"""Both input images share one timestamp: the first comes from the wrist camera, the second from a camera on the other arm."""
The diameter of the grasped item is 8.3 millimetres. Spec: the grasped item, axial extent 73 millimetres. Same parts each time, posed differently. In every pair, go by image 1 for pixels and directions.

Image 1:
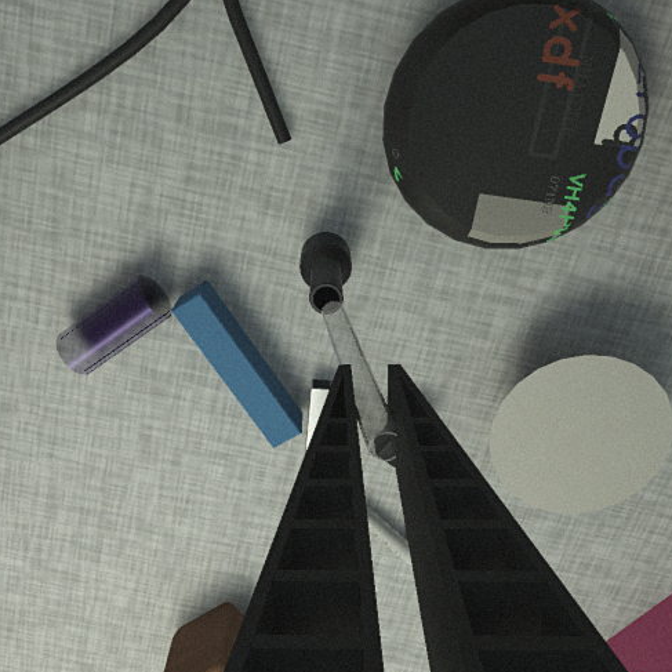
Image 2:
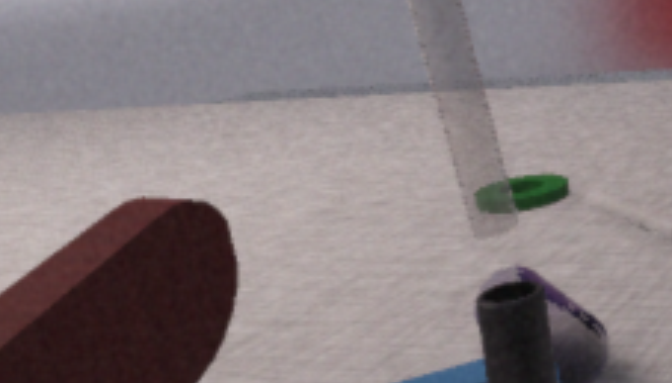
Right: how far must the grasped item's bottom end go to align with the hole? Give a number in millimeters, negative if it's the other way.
-2.3
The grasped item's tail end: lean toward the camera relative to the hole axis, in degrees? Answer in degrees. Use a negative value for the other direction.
-4
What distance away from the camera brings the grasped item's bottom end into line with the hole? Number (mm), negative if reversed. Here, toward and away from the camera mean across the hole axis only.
-0.2
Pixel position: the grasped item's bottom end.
(333, 312)
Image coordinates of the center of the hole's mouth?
(326, 299)

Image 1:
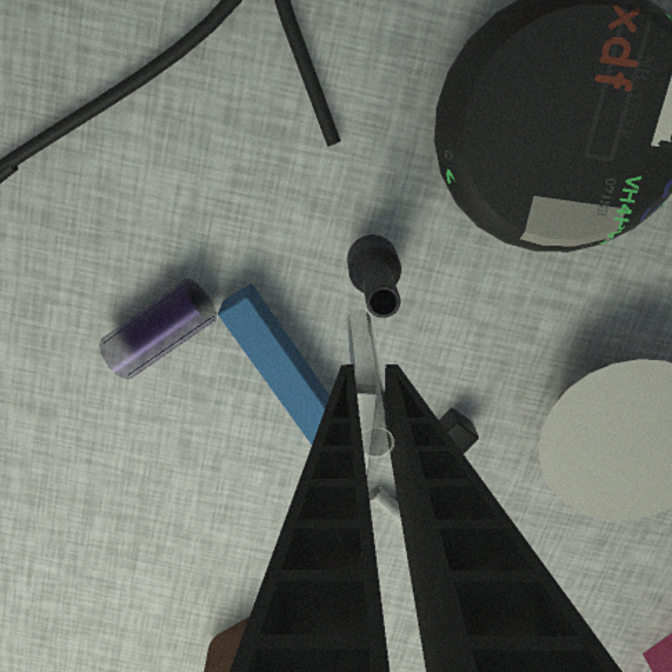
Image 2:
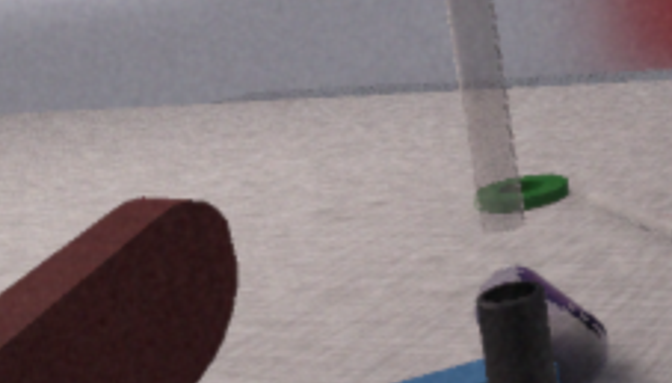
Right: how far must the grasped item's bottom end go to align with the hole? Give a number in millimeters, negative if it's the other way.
9.6
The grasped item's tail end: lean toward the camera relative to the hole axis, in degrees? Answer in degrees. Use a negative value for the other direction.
-1
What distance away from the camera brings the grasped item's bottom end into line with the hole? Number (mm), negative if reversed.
-1.1
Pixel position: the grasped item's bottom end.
(358, 320)
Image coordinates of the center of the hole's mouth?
(383, 302)

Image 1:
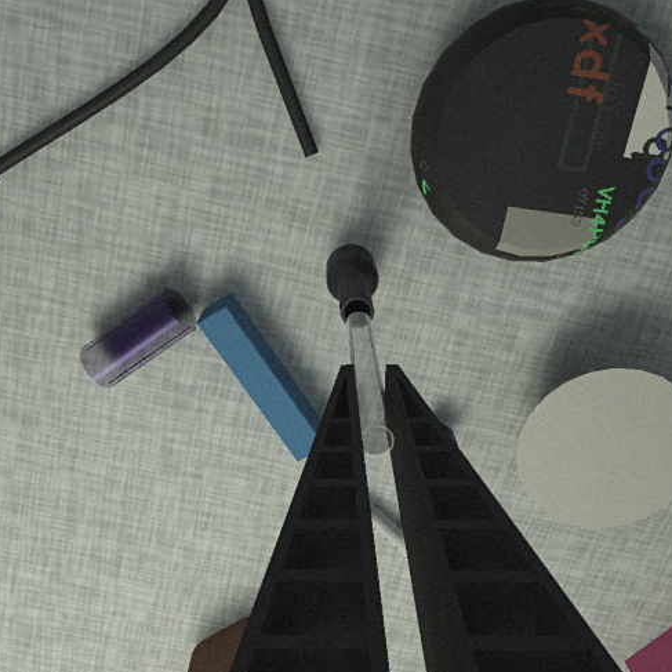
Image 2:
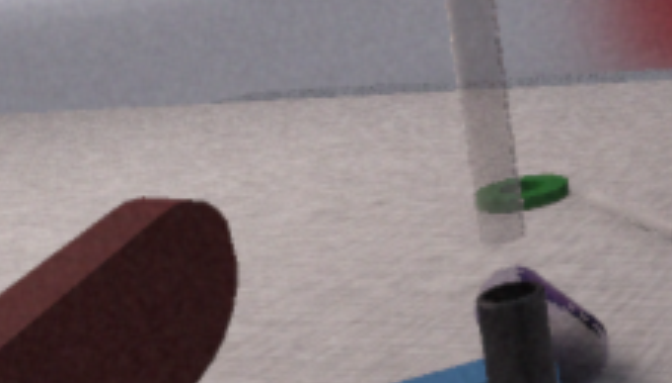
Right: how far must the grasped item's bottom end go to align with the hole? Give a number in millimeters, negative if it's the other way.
0.0
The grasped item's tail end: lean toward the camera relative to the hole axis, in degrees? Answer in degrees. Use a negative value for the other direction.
0
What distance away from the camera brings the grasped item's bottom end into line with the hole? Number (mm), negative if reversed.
0.0
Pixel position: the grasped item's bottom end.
(358, 322)
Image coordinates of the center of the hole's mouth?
(357, 312)
